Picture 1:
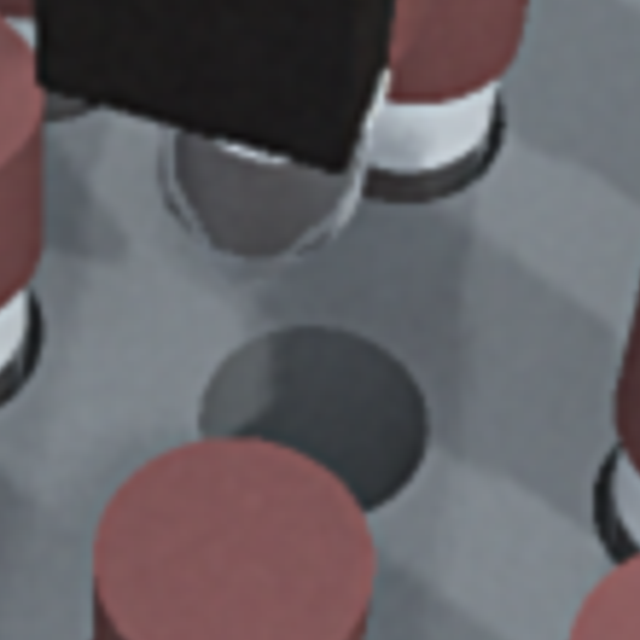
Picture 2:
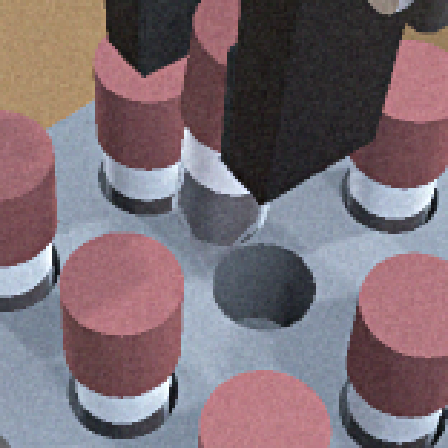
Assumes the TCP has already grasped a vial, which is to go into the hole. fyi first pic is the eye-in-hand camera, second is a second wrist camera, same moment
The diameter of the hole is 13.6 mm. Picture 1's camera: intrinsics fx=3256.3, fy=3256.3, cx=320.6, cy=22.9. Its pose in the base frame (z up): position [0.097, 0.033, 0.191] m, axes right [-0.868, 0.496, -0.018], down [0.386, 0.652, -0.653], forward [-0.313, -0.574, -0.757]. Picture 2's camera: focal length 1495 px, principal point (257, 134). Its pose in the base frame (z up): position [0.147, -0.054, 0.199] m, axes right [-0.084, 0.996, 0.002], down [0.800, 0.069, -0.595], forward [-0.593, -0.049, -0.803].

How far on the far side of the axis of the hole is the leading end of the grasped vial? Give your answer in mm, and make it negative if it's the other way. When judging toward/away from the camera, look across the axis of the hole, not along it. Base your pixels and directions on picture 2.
-1.1
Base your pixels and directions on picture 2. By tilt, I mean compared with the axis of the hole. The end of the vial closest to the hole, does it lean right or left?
It leans left.
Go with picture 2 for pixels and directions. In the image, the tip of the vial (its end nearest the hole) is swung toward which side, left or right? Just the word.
left
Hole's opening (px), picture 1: (314, 421)
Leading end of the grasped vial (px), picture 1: (240, 267)
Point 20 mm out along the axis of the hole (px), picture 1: (336, 220)
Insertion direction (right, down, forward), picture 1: [-0.06, 0.64, 0.77]
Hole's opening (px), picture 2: (263, 286)
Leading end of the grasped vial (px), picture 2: (208, 255)
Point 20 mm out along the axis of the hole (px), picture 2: (274, 192)
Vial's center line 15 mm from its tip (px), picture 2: (224, 182)
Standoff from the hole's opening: 7.2 mm
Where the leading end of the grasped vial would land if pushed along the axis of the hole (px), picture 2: (206, 288)
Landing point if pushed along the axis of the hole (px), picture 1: (235, 337)
